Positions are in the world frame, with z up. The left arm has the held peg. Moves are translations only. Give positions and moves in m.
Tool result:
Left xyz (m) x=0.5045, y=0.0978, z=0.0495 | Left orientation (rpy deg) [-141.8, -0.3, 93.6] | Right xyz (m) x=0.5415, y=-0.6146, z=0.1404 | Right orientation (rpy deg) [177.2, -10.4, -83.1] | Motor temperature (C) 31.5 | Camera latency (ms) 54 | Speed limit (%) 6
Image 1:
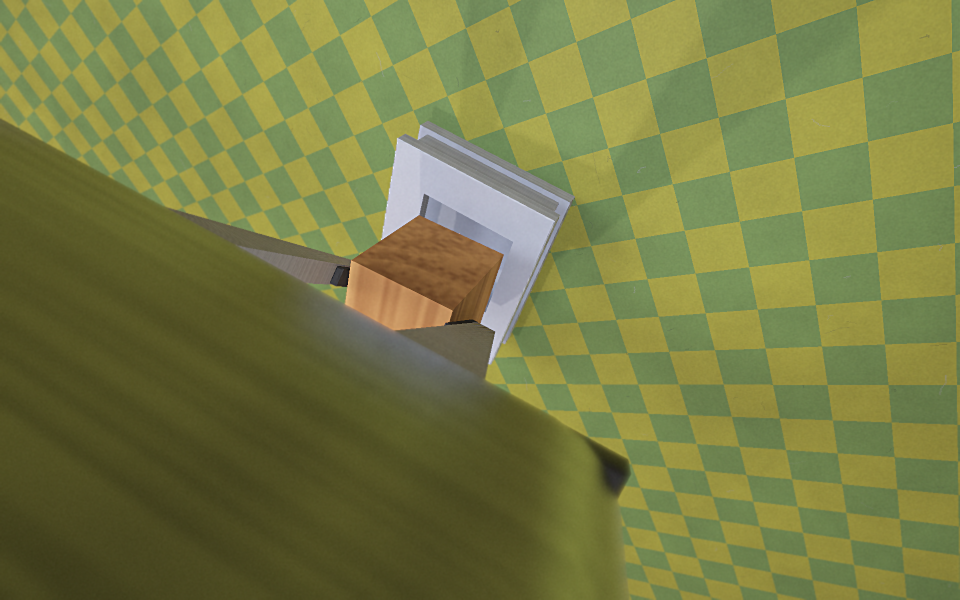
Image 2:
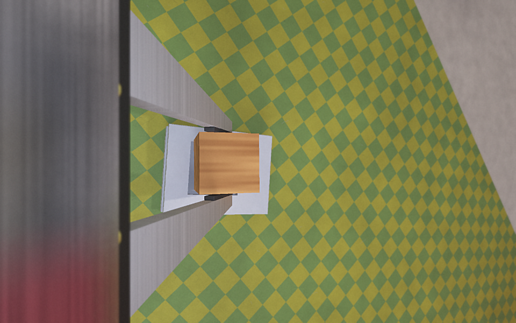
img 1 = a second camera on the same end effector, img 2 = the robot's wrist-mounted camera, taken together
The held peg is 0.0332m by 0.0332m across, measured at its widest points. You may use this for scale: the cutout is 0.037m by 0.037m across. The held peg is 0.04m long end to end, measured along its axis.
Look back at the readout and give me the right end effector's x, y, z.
x=0.5415, y=-0.6146, z=0.1404
